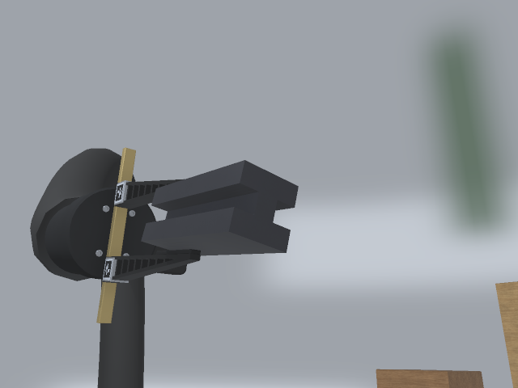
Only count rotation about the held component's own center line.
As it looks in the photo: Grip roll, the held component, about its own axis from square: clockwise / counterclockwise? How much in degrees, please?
clockwise, 9°

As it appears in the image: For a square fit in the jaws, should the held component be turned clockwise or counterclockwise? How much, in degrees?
counterclockwise, 9°

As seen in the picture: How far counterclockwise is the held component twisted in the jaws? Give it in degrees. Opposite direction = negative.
-9
